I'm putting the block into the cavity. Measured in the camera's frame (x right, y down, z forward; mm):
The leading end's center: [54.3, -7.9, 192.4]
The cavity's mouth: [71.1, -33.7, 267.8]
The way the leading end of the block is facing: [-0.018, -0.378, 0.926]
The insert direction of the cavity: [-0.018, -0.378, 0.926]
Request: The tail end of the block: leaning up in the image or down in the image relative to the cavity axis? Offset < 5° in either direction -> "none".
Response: none
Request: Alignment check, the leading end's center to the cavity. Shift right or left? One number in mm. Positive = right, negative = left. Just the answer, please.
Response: 18.2
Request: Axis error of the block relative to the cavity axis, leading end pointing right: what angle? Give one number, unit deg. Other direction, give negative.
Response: 0
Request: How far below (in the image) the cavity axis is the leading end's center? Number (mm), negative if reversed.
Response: -4.6
